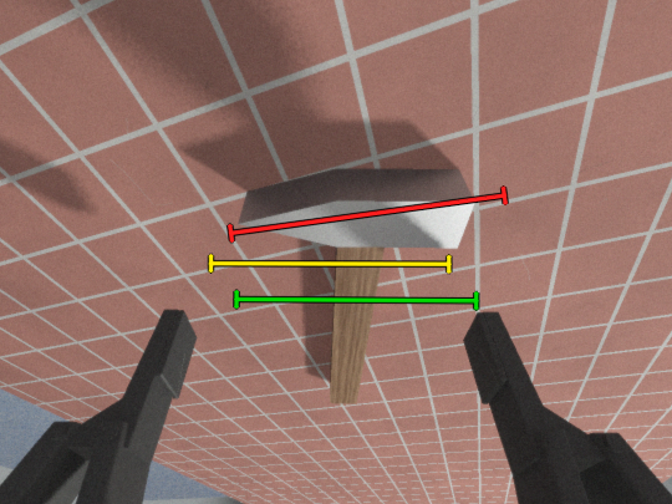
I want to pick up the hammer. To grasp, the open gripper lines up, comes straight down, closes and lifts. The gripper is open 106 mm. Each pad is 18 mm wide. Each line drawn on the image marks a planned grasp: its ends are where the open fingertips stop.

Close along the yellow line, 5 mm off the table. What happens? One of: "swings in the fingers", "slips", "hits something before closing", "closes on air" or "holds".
holds
